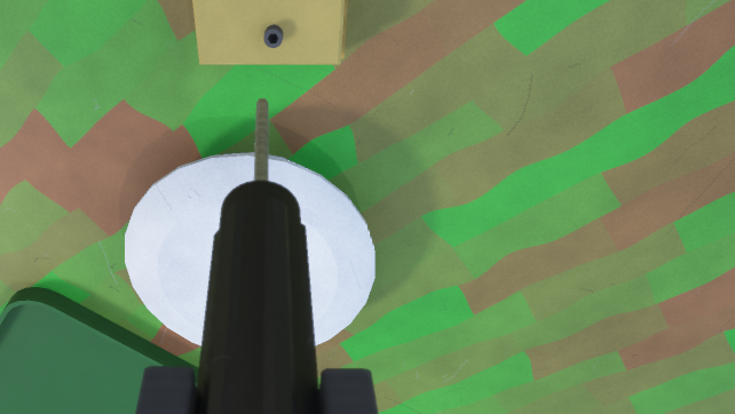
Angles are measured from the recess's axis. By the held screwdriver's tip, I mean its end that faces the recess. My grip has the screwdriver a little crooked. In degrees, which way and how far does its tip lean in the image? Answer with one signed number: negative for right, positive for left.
4°

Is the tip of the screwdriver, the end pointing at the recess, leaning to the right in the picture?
No

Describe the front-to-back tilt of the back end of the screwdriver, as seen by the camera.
Leaning toward the camera

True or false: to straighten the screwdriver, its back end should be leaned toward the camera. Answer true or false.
false

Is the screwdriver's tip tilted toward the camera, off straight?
No.
